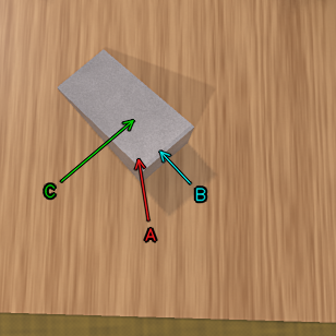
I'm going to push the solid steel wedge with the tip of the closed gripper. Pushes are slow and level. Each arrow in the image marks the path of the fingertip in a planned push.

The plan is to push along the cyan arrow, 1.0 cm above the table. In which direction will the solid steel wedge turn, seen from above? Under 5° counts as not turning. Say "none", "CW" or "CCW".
none
